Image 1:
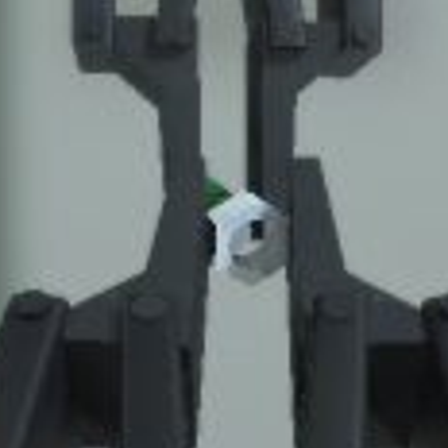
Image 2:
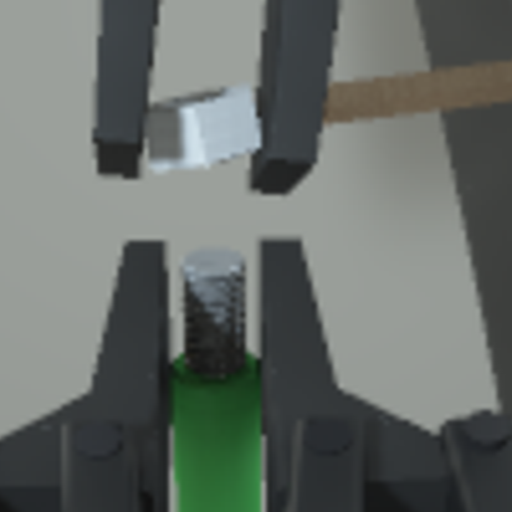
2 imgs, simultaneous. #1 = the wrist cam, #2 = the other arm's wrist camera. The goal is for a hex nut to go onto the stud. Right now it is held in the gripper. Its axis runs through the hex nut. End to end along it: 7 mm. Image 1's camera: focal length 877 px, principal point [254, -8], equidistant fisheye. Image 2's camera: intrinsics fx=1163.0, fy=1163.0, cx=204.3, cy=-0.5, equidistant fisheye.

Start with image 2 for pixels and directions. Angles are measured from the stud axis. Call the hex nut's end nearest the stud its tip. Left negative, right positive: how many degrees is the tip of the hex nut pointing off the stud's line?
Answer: 10°

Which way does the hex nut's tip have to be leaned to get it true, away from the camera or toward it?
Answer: Away

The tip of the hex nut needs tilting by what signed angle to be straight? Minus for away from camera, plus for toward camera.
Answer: -11°

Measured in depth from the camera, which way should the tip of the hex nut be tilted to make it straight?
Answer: Away from the camera

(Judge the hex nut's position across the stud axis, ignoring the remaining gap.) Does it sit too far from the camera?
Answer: No.

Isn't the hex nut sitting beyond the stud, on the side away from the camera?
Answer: No

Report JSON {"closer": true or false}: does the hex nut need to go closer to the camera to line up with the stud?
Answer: {"closer": false}
